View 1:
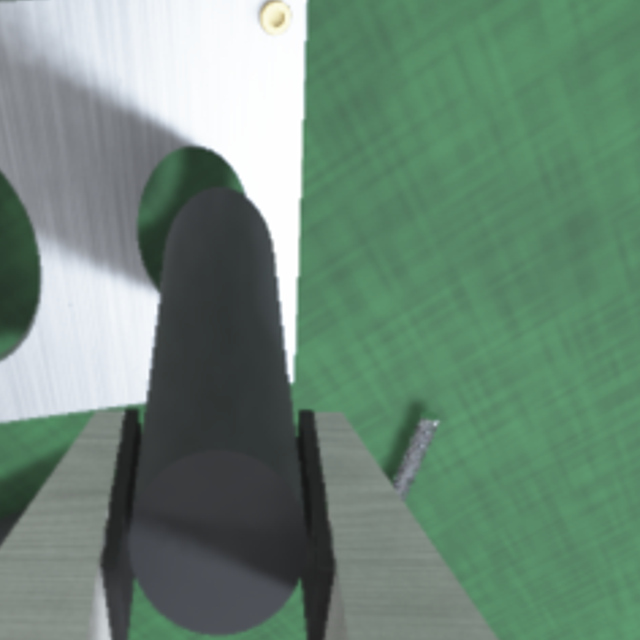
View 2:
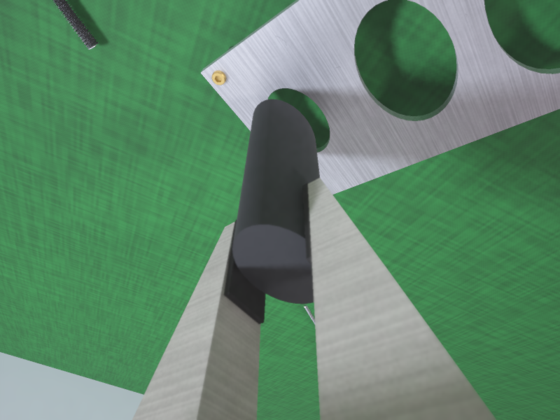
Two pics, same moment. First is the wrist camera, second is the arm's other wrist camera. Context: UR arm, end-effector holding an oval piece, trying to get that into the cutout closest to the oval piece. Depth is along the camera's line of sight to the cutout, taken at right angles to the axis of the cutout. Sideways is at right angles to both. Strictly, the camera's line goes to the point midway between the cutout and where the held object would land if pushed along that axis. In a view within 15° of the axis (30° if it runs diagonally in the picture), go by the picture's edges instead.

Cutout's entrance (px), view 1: (195, 233)
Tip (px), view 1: (220, 271)
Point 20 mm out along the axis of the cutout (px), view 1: (213, 279)
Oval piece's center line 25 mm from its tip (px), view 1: (219, 343)
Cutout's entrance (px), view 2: (298, 123)
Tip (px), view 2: (285, 134)
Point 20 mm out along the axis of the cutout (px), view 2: (292, 151)
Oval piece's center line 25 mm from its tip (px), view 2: (284, 168)
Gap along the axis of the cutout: 10.7 mm
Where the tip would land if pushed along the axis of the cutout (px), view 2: (288, 120)
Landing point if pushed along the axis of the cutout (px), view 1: (209, 247)
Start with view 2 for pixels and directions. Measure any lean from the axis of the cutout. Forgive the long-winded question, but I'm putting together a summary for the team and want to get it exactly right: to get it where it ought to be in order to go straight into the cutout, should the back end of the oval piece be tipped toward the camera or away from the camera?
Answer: Away
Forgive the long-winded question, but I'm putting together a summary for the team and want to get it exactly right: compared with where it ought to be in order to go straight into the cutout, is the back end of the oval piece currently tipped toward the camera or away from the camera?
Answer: Toward
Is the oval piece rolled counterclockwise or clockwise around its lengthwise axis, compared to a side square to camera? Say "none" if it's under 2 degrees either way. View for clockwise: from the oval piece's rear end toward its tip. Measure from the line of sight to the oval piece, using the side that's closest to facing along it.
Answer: Counterclockwise
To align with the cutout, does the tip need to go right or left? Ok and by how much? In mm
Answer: 4.4 mm right
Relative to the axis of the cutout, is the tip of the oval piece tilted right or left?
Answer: Left
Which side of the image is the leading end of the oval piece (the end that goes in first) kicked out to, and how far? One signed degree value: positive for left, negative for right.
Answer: 7.0°
